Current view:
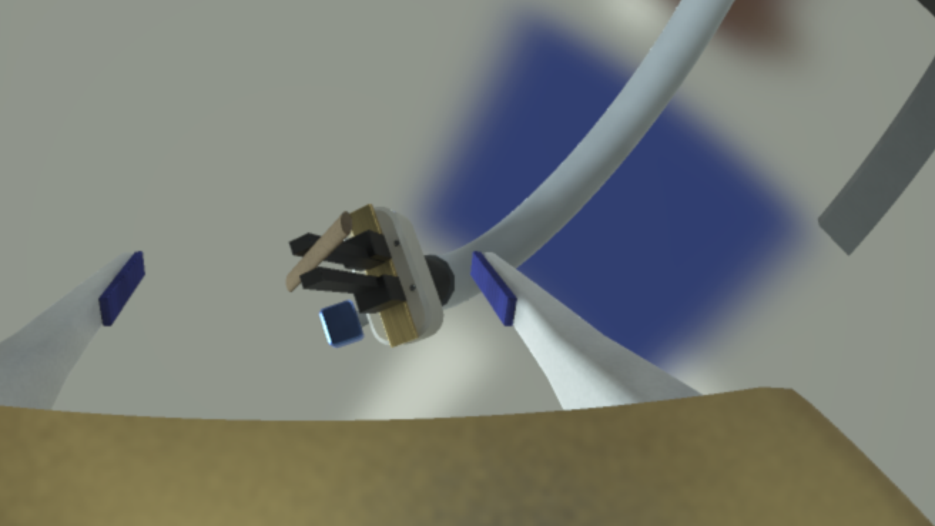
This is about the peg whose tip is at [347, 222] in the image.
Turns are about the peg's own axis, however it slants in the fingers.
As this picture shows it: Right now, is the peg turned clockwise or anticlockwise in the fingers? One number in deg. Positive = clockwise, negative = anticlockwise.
16.8
